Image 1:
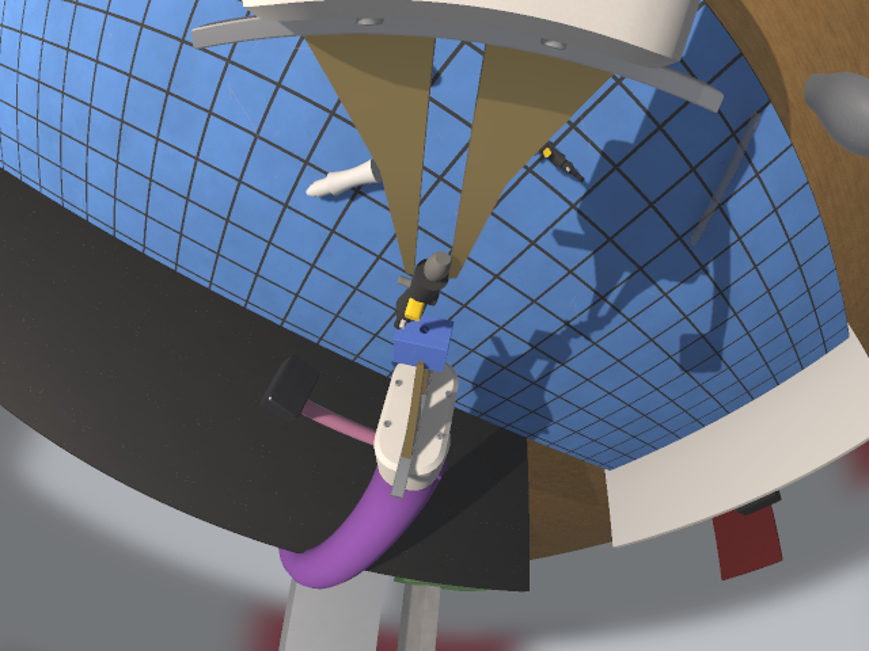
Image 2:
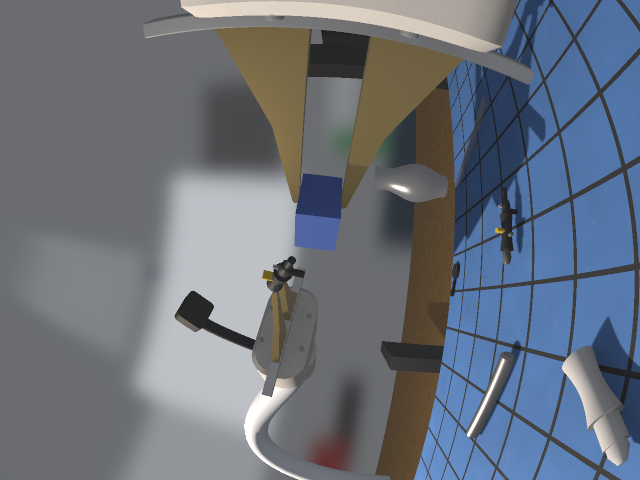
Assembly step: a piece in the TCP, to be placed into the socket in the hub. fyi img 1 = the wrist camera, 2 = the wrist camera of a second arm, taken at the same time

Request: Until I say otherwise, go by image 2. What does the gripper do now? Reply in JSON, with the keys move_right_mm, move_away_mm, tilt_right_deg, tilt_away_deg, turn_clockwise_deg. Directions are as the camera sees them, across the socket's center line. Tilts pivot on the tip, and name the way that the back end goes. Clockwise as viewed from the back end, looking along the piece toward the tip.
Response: {"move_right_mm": 11.7, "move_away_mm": 10.4, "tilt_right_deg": 13, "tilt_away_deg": -17, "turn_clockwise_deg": 0}
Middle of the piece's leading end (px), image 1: (398, 325)
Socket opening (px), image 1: (424, 329)
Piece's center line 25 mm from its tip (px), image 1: (410, 306)
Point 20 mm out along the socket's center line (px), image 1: (427, 304)
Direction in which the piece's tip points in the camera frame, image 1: [-0.30, 0.28, 0.91]
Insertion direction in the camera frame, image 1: [-0.10, 0.57, 0.82]
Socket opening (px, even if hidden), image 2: (317, 227)
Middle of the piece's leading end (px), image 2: (291, 260)
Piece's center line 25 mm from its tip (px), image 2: (283, 272)
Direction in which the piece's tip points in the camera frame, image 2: [0.32, -0.33, -0.89]
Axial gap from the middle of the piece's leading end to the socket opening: 15 mm
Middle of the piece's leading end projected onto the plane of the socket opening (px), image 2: (292, 242)
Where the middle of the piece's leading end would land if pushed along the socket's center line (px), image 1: (398, 342)
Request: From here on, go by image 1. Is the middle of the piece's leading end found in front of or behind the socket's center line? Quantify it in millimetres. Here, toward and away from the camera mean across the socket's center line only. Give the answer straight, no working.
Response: 9 mm in front
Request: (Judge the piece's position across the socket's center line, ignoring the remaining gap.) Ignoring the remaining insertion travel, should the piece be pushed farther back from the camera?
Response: Yes.
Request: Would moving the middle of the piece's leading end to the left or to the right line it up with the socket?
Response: Right
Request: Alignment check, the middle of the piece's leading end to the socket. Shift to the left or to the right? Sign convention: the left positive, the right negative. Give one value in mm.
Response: -13
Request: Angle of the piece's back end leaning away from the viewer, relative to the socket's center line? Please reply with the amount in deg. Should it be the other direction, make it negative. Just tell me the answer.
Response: -17
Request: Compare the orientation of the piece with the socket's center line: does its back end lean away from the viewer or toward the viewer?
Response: Toward
